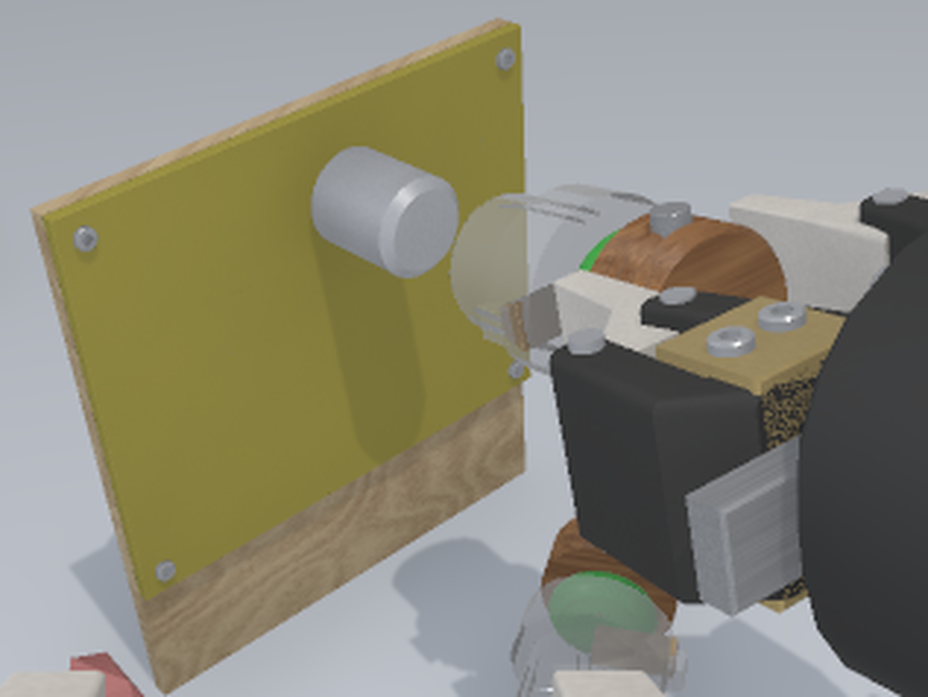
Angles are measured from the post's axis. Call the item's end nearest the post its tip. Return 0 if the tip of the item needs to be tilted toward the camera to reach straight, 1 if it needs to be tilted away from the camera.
0
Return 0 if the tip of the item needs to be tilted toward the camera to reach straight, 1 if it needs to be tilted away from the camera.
0
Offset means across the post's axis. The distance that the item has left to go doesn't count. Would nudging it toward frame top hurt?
Yes
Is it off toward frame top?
Yes
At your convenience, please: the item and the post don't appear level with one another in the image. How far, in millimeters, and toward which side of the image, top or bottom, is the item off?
Toward the top, 1 mm
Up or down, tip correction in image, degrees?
Up 5°
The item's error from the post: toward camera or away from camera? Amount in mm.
Toward camera, 2 mm.
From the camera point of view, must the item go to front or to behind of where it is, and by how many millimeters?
To behind, 2 mm
